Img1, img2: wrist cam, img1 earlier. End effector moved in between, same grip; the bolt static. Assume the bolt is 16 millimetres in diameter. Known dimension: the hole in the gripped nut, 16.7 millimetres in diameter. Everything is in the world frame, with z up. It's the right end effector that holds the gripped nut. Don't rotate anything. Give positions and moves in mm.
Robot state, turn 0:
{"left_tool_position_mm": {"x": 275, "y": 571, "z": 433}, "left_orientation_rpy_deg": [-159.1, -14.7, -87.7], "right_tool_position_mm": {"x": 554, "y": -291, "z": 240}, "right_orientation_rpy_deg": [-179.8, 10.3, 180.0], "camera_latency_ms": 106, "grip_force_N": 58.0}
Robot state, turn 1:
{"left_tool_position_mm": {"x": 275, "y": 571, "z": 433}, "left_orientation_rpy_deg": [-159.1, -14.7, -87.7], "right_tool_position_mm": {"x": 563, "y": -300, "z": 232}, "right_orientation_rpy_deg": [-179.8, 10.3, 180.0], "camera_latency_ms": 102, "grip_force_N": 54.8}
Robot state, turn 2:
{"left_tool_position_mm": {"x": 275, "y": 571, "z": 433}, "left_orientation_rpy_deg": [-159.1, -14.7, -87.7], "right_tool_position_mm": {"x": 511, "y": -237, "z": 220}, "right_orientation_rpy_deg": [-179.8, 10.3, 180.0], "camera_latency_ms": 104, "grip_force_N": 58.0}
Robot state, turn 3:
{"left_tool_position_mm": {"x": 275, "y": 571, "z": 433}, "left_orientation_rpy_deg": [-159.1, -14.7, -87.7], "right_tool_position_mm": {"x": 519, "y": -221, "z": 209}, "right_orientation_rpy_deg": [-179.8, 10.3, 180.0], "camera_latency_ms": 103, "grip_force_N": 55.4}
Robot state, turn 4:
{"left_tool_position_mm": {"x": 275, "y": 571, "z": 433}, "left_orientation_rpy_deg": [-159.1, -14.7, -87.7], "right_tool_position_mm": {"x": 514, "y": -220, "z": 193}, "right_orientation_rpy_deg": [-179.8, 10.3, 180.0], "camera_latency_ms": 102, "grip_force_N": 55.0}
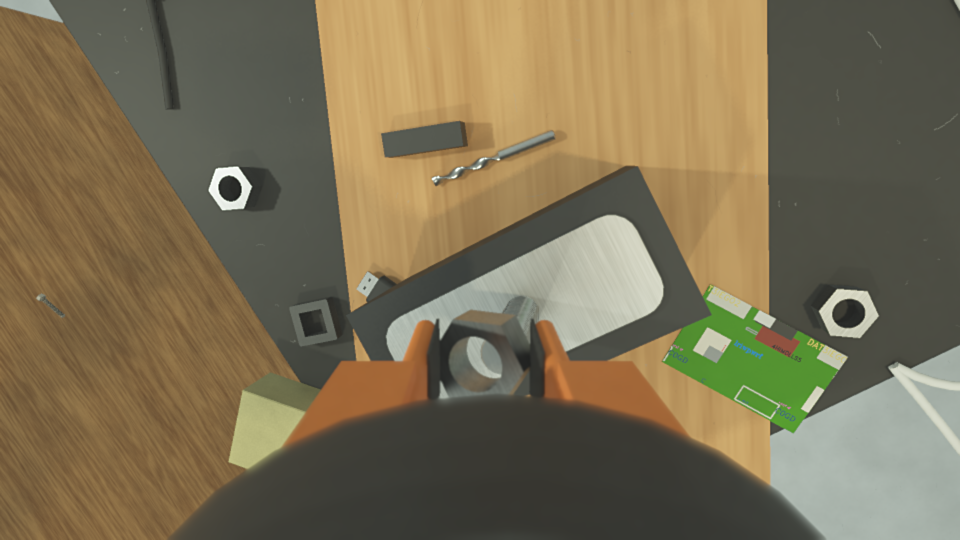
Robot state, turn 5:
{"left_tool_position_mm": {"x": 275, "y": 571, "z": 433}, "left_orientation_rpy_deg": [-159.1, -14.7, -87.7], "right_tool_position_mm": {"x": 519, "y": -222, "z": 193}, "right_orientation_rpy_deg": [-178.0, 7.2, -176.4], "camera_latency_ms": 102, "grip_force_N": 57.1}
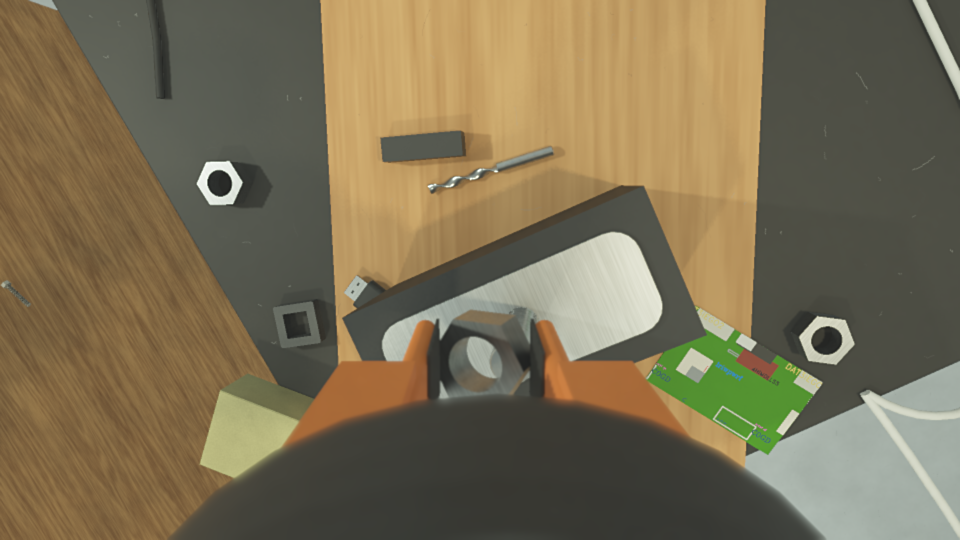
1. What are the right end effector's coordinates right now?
{"x": 519, "y": -222, "z": 193}

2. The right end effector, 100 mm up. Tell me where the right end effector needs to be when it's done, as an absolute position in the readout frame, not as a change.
{"x": 519, "y": -222, "z": 293}
